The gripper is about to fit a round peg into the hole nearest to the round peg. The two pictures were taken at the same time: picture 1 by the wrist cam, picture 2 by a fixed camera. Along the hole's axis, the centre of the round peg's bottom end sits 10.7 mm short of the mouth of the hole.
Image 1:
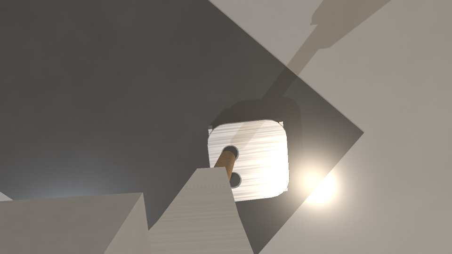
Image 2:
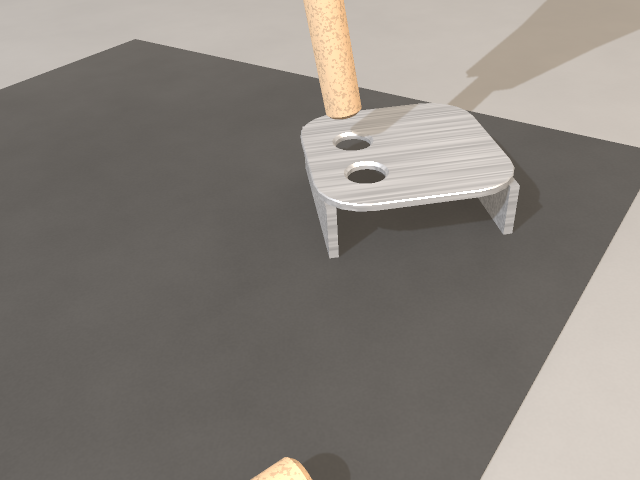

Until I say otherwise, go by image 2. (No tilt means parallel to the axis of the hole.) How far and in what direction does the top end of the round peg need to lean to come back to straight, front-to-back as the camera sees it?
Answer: 3° toward the camera
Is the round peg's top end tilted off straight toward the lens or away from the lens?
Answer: Away from the lens, 3 degrees.
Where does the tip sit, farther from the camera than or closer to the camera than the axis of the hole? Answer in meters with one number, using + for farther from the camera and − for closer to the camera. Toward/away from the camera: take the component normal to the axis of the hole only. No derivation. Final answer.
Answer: -0.0009
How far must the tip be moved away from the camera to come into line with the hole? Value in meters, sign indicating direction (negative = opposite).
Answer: 0.0009
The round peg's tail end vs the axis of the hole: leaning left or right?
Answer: left
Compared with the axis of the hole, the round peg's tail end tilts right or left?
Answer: left
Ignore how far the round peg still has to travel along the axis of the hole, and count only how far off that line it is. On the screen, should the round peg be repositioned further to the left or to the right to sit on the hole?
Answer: It should be repositioned further to the right.
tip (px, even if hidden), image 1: (227, 158)
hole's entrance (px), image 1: (230, 153)
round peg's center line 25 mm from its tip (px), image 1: (224, 166)
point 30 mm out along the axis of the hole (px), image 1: (232, 164)
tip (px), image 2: (344, 113)
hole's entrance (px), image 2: (352, 140)
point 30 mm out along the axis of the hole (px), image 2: (350, 55)
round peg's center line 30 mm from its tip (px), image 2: (327, 22)
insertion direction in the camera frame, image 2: [0.05, 0.80, 0.59]
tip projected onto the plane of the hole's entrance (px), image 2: (345, 142)
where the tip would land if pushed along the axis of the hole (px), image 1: (226, 154)
